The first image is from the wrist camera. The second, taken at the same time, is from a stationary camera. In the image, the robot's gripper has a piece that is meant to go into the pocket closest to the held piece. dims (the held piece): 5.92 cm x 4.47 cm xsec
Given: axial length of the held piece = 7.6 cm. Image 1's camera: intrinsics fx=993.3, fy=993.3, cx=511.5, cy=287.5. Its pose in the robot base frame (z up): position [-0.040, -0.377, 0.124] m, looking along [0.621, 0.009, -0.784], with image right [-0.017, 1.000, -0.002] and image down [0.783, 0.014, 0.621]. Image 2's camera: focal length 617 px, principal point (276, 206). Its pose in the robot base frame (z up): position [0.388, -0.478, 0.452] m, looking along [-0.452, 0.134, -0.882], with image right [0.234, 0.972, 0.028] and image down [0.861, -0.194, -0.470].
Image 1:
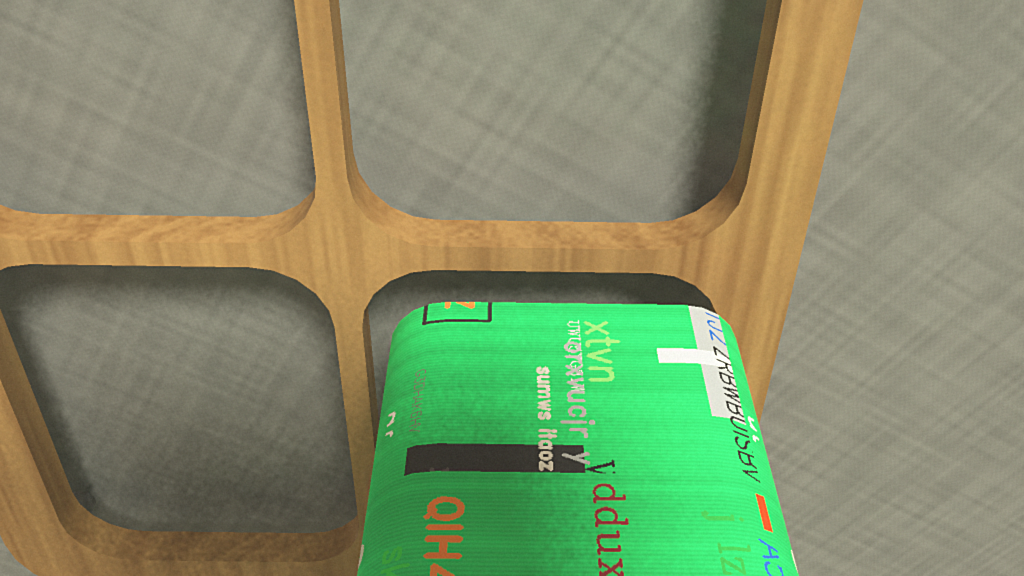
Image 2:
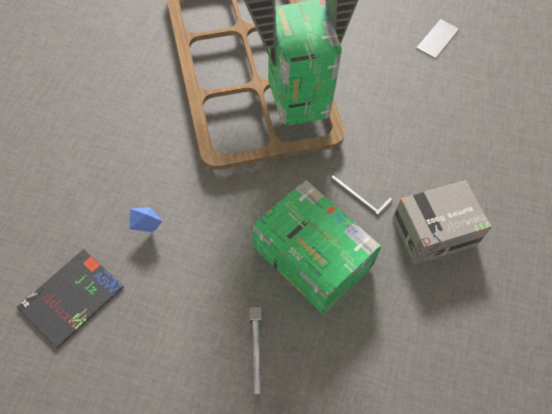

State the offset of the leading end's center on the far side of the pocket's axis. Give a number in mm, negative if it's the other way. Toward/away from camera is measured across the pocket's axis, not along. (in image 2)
7.0

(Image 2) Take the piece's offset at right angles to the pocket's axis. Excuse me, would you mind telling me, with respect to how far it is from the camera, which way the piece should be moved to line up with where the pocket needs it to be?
Nearer the camera

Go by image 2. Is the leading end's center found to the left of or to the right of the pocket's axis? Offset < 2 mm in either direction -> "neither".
neither

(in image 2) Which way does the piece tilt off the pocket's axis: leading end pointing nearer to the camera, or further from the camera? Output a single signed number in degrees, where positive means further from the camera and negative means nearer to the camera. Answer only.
0
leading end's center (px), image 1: (555, 462)
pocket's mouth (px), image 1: (535, 437)
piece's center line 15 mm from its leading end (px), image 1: (559, 549)
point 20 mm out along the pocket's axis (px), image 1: (537, 543)
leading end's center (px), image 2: (299, 94)
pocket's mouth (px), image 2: (297, 108)
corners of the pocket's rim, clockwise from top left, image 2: (260, 84), (315, 75), (335, 133), (278, 144)
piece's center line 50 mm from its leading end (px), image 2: (302, 54)
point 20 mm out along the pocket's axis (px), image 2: (298, 94)
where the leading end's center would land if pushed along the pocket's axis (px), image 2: (298, 102)
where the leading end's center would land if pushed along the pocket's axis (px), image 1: (553, 407)
